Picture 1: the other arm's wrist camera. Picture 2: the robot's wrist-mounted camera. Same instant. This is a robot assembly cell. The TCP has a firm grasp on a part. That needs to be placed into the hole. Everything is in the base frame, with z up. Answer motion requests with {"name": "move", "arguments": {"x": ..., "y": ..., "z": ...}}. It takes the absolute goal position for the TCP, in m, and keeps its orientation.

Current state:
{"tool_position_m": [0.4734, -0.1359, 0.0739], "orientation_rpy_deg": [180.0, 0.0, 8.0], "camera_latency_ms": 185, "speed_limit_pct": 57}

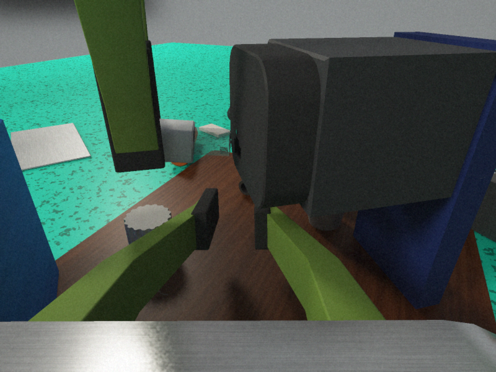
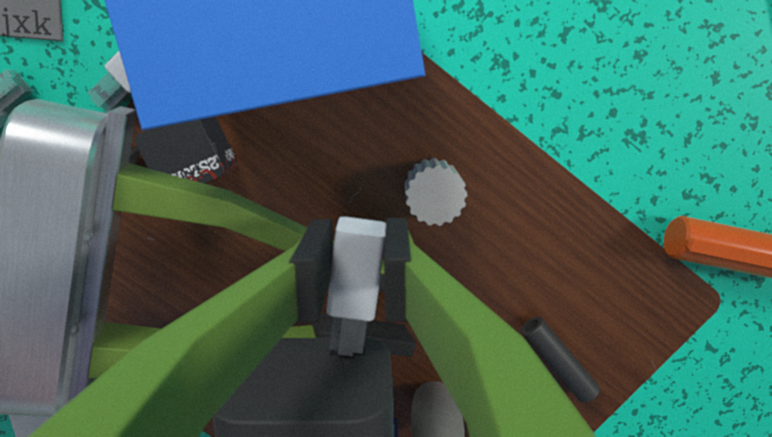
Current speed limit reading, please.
57%
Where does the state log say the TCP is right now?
[0.4734, -0.1359, 0.0739]
